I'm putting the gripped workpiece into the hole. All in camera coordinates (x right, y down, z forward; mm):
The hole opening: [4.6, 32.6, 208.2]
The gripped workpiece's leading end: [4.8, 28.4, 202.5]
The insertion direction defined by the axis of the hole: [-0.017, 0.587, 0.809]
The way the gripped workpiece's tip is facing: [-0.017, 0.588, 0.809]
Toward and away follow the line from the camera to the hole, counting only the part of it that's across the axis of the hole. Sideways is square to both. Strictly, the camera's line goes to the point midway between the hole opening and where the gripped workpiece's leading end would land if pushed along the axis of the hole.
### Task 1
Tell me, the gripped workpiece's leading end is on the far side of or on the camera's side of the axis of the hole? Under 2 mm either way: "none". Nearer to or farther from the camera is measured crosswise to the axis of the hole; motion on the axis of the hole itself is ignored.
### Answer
none

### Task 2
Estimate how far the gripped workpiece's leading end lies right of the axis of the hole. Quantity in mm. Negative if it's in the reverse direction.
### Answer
0.0

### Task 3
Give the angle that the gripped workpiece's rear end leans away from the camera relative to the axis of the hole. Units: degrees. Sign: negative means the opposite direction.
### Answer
0
